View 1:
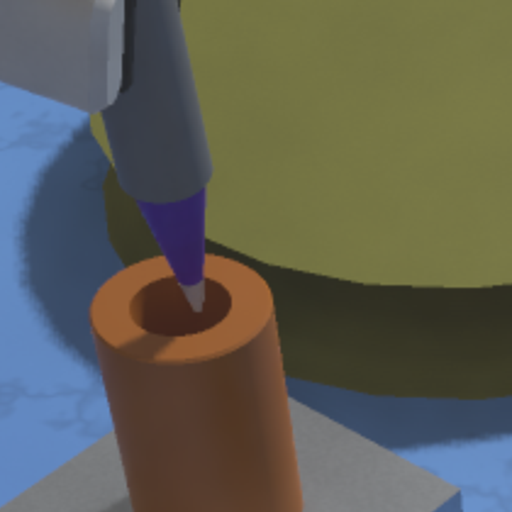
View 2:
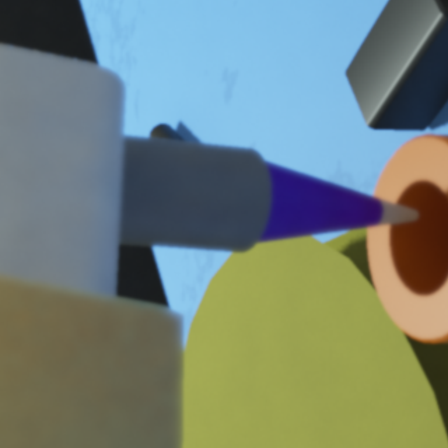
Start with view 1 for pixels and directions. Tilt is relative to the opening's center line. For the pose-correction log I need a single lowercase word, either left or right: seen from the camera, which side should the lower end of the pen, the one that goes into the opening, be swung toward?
left

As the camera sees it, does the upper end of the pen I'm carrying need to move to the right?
Yes

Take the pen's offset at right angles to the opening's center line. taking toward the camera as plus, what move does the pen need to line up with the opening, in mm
-2 mm

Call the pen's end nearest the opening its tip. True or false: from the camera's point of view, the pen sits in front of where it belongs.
True

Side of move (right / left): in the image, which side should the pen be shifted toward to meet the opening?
Left

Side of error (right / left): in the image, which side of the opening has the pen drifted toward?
Right

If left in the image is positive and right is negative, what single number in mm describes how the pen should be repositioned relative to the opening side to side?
+2 mm

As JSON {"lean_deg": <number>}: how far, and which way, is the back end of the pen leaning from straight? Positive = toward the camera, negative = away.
{"lean_deg": 5.7}

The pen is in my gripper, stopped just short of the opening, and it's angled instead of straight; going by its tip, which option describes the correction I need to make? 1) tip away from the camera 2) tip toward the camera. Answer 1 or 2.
2
